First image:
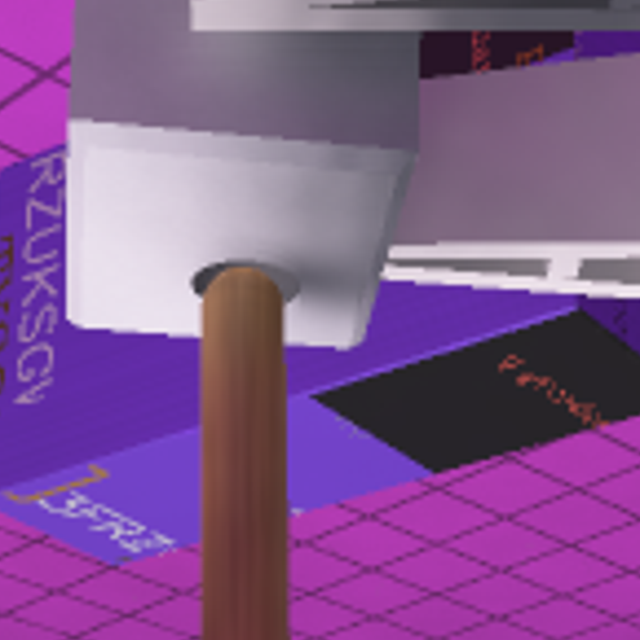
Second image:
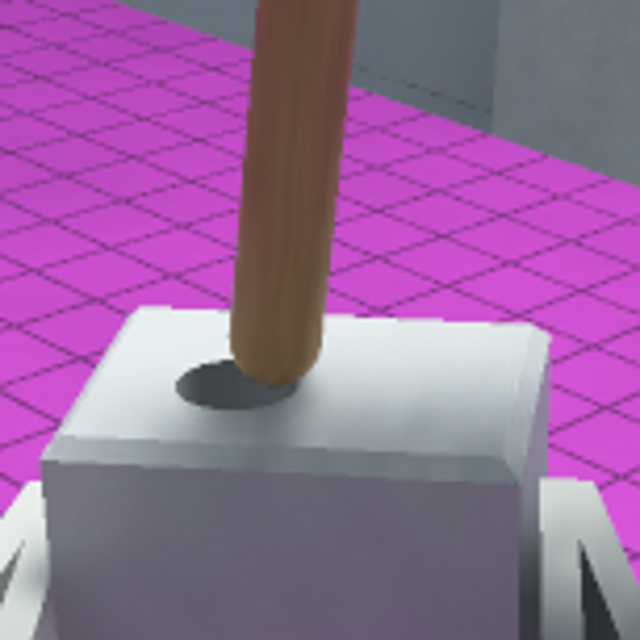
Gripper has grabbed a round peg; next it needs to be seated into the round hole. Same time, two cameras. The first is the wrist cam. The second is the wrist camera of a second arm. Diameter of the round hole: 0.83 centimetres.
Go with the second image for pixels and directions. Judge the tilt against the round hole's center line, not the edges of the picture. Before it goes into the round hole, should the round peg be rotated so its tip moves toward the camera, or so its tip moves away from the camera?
It should be rotated so its tip moves toward the camera.
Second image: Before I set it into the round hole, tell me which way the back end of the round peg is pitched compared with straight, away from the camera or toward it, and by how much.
Toward the camera by 3°
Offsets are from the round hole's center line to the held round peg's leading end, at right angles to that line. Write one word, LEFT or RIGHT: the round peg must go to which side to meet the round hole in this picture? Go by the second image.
LEFT
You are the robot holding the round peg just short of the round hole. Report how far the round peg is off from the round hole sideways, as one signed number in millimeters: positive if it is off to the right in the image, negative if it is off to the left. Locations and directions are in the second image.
+2 mm
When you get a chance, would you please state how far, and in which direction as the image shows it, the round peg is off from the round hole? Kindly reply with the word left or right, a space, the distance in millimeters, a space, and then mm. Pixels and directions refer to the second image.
right 2 mm
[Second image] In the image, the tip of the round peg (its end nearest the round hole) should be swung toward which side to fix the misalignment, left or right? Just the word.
right
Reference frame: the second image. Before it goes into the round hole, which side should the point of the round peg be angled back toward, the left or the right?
It should be angled back toward the right.
